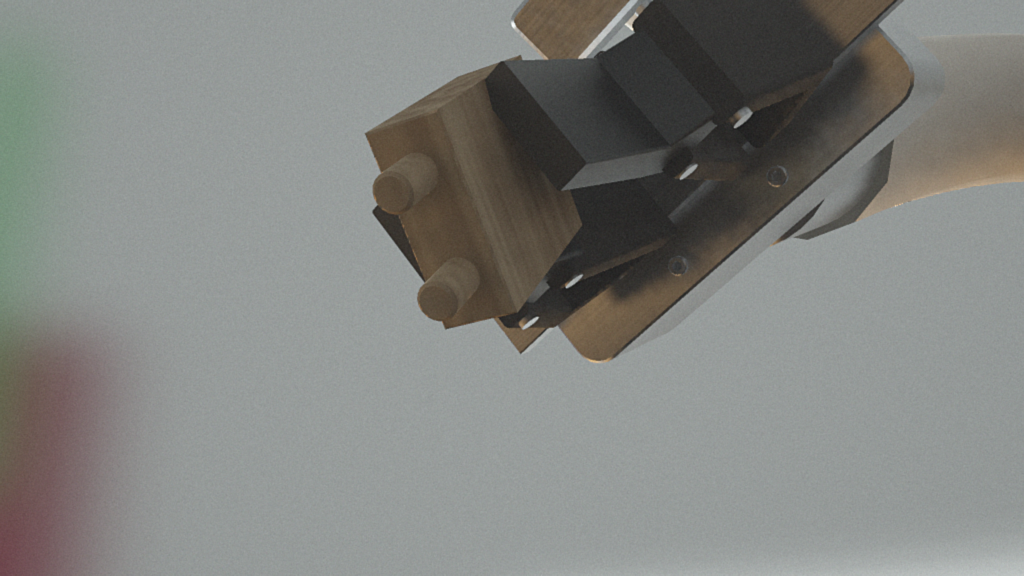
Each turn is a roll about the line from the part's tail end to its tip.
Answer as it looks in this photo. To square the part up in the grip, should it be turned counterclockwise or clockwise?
counterclockwise

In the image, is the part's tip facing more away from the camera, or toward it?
toward
